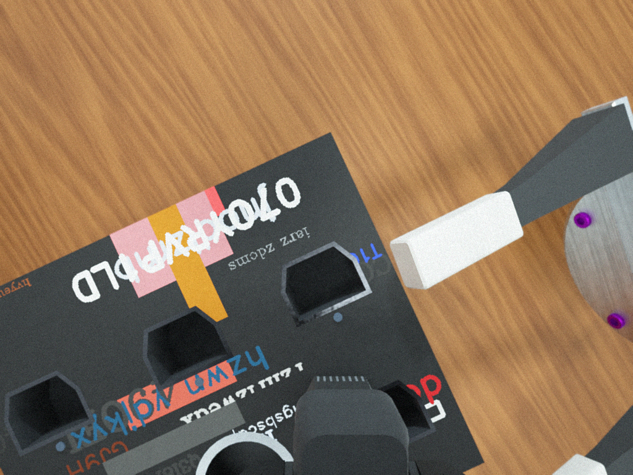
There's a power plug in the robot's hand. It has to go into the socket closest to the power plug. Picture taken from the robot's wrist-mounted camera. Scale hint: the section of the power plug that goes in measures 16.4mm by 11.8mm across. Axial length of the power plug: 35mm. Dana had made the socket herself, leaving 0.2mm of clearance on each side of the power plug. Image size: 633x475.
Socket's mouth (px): x=385, y=420
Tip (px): x=339, y=402
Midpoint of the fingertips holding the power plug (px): x=349, y=470
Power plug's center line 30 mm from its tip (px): x=351, y=465
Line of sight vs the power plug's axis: 19°
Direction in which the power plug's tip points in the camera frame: [0.00, 0.00, 1.00]
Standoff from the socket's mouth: 0 mm
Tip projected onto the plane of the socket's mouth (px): x=339, y=402
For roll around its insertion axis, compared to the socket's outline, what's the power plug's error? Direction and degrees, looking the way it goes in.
Clockwise 25°
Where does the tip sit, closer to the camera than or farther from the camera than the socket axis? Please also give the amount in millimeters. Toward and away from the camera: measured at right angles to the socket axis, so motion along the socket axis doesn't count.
Closer, 7 mm
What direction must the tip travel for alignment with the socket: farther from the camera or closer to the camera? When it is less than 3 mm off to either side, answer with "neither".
Farther
